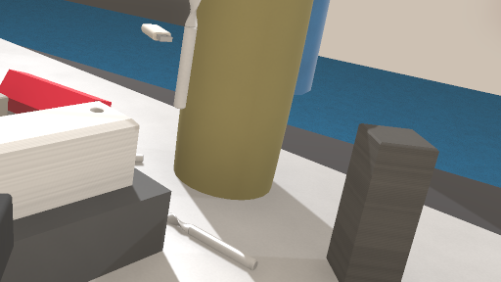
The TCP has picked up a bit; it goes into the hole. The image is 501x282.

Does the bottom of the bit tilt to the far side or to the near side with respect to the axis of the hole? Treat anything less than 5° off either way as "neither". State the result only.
neither
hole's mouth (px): (96, 110)
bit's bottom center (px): (179, 107)
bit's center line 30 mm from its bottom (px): (192, 14)
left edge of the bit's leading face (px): (173, 106)
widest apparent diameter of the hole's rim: 14 px
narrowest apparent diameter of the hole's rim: 5 px
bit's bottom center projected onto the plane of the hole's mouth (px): (177, 121)
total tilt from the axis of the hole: 0°
